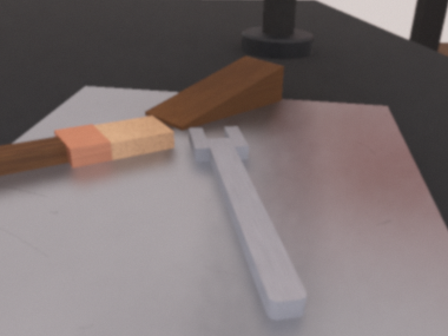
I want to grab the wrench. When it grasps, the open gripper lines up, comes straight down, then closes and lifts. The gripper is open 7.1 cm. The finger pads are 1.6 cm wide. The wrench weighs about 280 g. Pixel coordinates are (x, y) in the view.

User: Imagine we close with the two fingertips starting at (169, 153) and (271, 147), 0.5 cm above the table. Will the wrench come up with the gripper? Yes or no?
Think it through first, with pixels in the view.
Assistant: Way in: clear.
The fingers overlap it by 0.5 cm from their tips.
Width at the pads: 3.5 cm
Once gripped, the pads press on it head-on.
Weight: about 280 g
Center of mass: (237, 189), 5.6 cm horizontally from the middle of where it's gripped
The pads can hold that.
Answer: Yes
